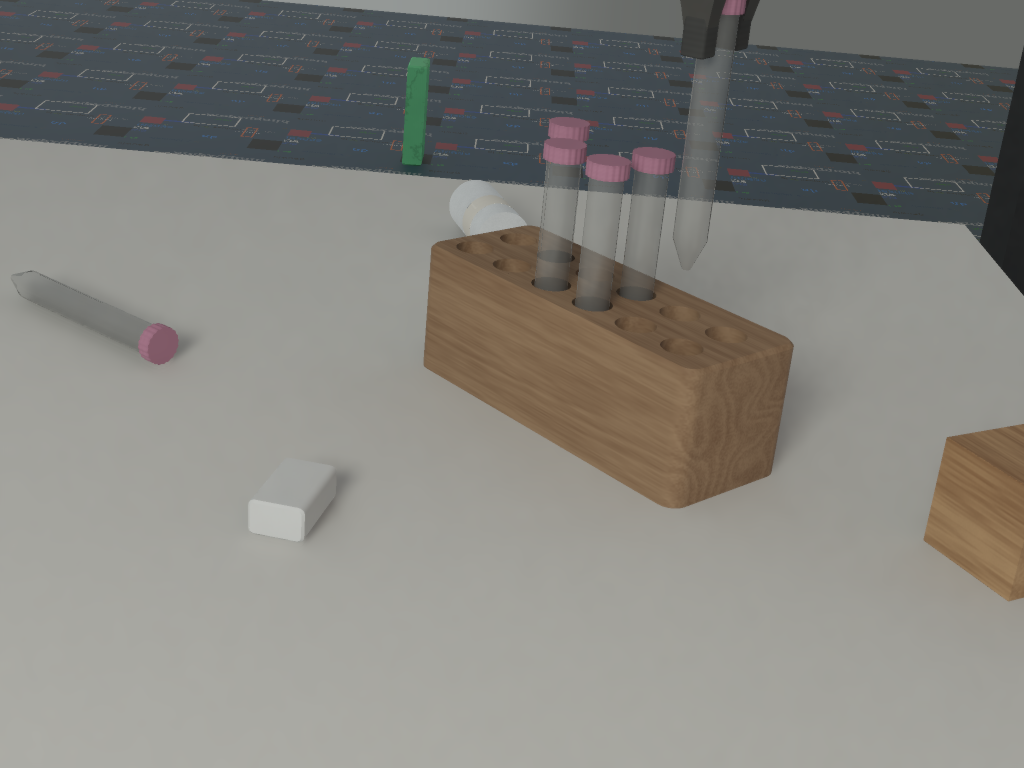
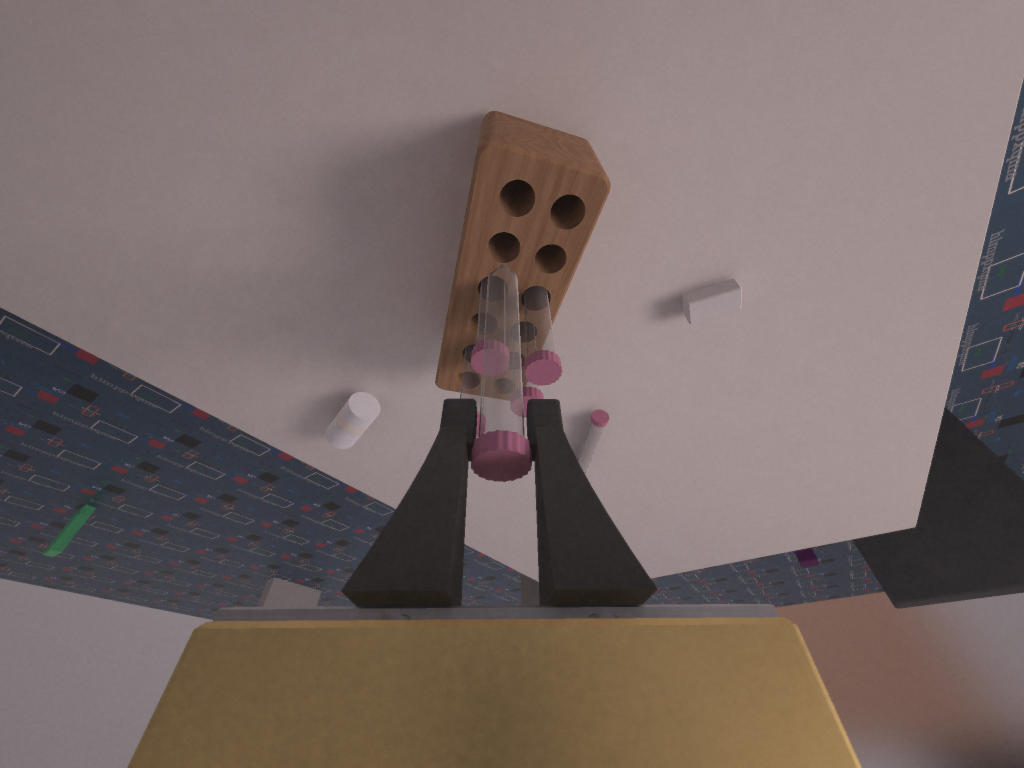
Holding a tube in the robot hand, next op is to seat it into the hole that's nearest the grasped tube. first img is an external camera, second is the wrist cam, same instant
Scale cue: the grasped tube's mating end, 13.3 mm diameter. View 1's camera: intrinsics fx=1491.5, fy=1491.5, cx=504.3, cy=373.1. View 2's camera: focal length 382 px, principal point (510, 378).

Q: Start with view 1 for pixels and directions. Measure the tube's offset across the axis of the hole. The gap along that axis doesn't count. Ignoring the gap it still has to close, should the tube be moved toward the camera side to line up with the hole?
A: Yes
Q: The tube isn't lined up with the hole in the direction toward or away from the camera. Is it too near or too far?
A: Too far
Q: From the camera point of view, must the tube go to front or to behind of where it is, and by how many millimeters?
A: To front, 1 mm
